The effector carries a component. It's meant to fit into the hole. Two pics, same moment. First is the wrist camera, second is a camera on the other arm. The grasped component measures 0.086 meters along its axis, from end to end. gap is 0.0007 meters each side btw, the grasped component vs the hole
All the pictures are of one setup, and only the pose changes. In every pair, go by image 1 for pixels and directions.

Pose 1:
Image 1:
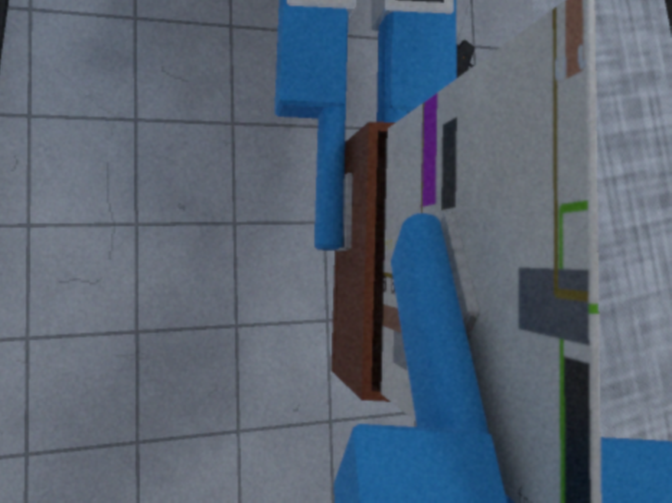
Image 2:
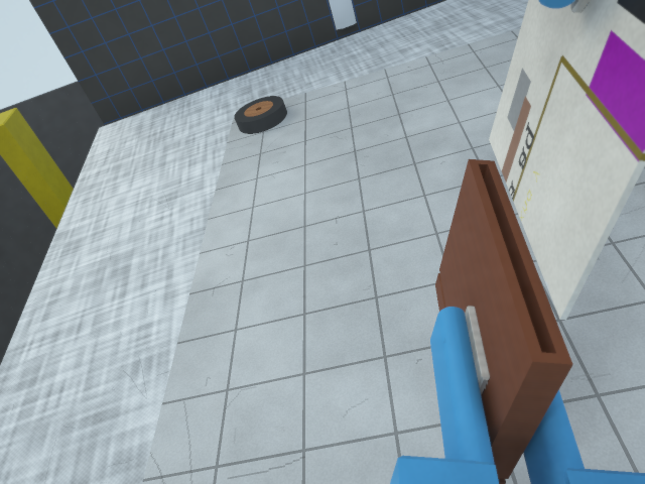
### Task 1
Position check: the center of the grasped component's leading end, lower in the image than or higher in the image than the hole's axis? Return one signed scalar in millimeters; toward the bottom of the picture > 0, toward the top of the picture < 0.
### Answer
0.0
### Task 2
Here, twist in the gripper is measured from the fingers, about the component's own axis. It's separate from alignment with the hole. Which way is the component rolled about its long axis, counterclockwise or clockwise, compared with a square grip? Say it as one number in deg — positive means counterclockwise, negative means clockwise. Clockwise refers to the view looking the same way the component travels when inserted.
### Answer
0
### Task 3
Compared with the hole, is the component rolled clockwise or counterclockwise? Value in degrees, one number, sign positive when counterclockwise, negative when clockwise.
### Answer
0
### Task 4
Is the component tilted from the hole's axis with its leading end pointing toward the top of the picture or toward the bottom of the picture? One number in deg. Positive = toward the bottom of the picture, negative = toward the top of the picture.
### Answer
0
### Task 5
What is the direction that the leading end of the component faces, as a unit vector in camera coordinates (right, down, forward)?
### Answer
[0.00, 0.13, 0.99]

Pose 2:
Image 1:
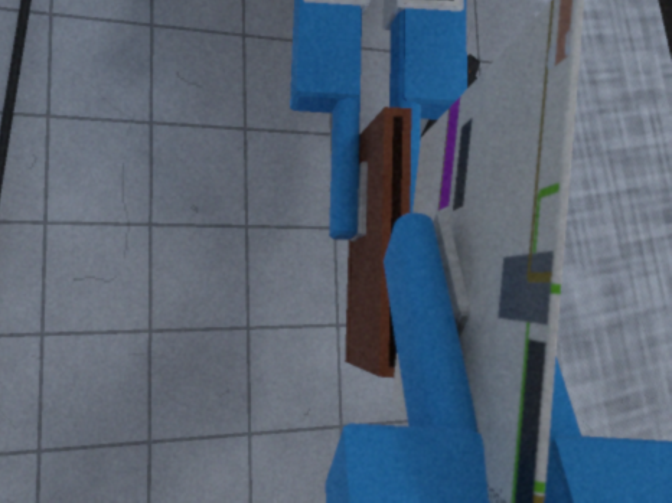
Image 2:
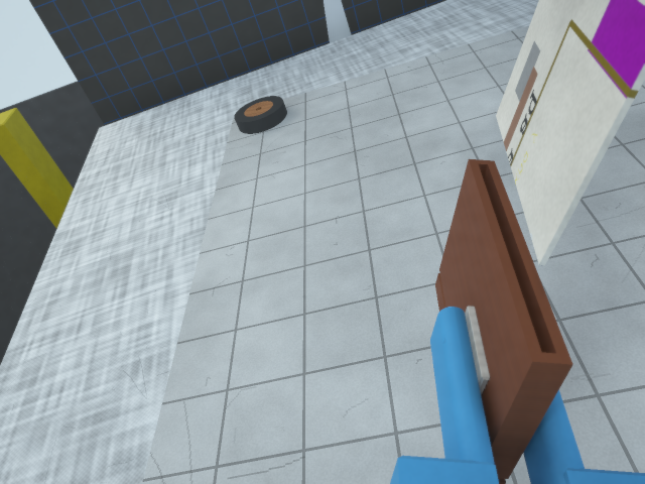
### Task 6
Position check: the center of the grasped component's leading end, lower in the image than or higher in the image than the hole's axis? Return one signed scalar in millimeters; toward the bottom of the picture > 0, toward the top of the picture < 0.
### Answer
6.6
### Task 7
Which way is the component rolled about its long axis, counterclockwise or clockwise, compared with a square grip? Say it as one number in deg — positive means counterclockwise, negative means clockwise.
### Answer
-6
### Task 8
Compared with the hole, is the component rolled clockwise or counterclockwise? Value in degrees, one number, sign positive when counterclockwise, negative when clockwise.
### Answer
-5
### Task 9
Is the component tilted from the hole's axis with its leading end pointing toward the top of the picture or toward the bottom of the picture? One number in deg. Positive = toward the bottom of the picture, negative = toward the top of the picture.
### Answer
-1
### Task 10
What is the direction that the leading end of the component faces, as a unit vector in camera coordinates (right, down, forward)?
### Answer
[0.09, 0.17, 0.98]

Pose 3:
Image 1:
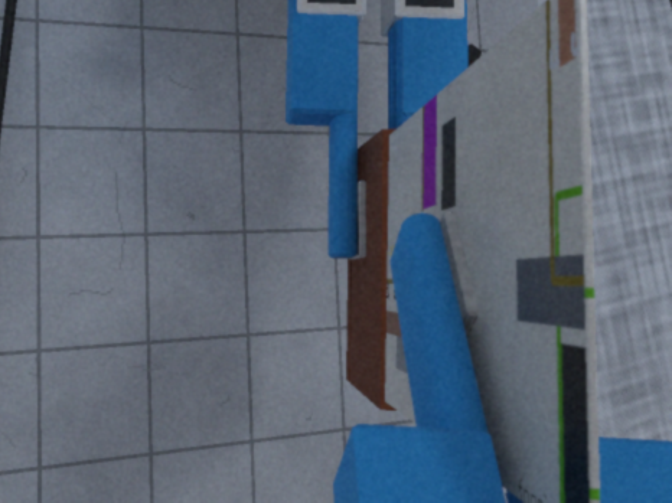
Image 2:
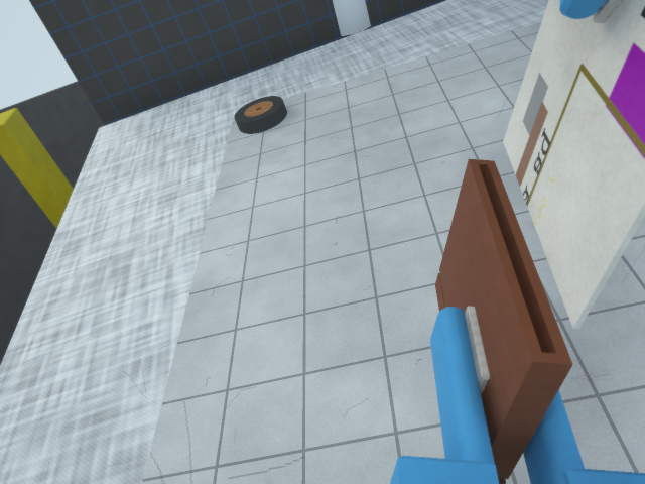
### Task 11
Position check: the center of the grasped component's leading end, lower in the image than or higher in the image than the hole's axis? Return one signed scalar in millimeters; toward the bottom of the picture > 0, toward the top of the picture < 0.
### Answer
-0.4
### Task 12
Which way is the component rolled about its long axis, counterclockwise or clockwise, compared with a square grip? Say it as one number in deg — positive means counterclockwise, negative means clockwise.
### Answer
0
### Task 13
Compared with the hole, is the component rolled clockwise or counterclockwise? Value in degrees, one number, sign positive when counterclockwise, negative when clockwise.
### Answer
-1
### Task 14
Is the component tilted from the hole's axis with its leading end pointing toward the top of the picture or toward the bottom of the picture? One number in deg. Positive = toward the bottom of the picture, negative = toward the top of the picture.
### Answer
1
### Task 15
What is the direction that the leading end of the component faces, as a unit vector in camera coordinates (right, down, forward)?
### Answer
[0.01, 0.16, 0.99]

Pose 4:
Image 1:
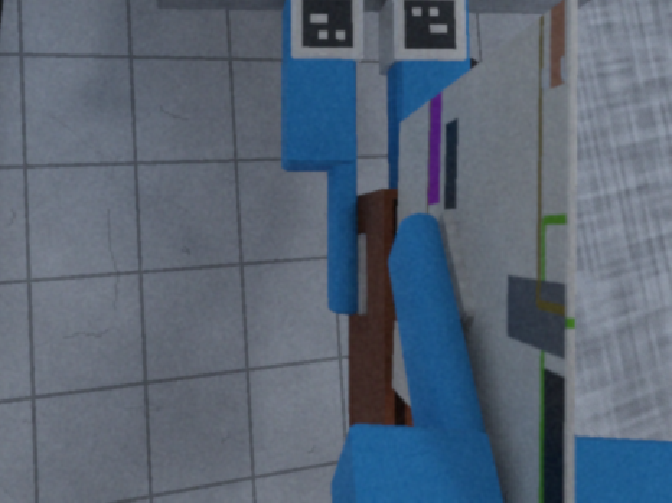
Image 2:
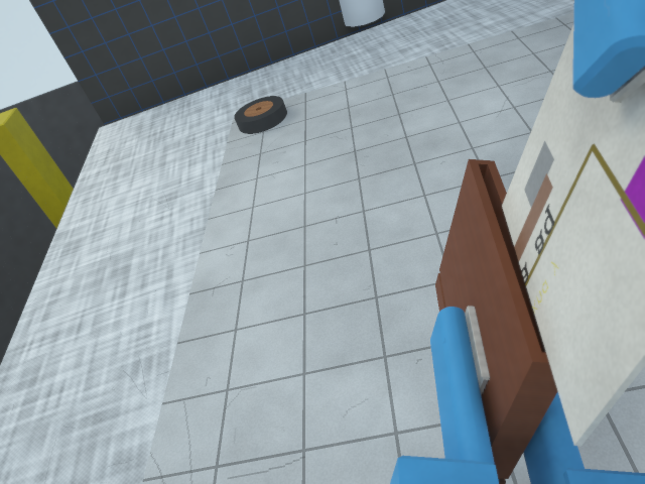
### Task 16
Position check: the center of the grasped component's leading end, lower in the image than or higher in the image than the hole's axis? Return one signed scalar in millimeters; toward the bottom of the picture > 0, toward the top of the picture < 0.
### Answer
-16.4
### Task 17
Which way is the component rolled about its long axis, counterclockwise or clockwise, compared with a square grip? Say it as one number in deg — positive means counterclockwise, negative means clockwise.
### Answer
0
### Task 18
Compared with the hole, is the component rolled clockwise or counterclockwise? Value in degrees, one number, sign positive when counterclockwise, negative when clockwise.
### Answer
-2
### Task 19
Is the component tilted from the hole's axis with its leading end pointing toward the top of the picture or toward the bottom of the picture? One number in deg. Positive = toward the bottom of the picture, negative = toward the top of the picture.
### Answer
0
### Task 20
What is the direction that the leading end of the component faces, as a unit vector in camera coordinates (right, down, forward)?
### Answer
[0.05, 0.10, 0.99]
